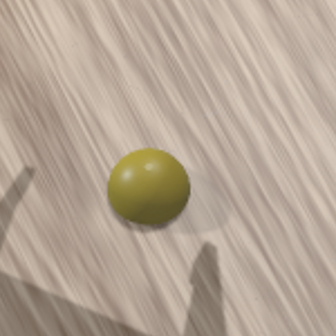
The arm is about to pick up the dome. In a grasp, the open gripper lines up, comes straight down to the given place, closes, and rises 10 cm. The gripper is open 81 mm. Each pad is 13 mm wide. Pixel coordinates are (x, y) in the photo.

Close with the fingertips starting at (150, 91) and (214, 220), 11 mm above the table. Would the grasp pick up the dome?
No
